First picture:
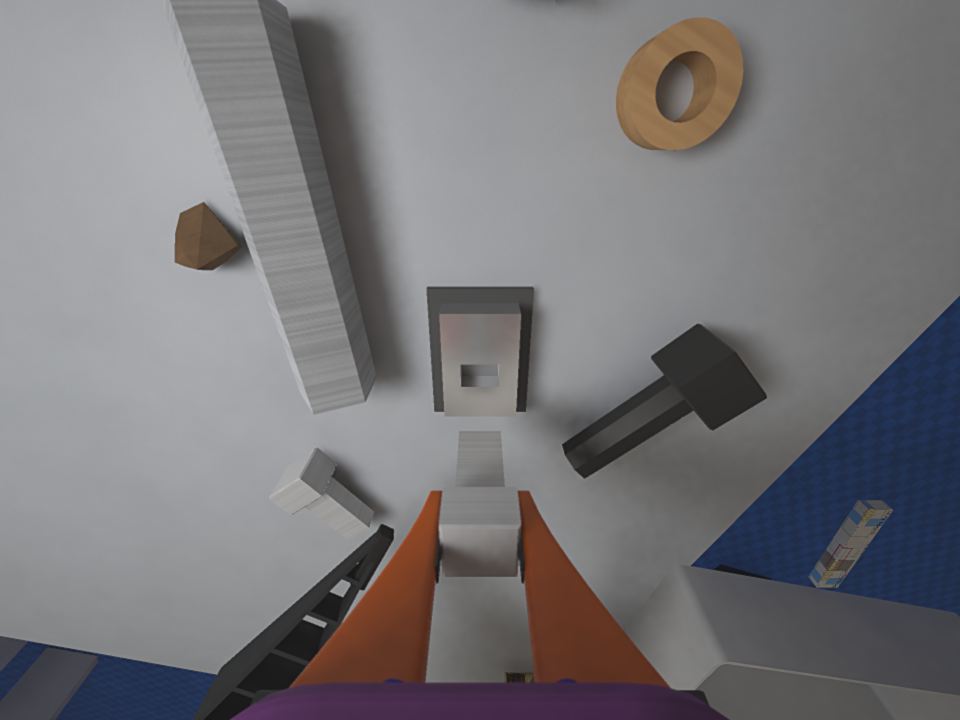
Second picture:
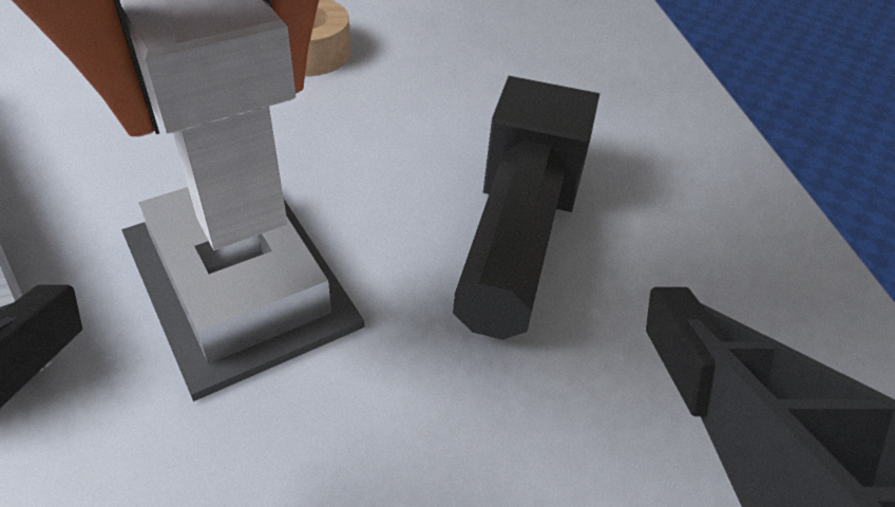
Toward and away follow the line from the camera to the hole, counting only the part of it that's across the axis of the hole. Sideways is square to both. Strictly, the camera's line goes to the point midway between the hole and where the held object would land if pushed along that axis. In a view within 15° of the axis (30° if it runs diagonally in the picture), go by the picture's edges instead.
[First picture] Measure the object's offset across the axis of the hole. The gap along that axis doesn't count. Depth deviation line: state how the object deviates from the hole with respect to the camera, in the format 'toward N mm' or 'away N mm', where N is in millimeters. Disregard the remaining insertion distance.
away 18.9 mm

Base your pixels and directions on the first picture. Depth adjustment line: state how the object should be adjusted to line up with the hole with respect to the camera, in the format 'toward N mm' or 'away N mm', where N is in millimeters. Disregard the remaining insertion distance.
toward 18.9 mm
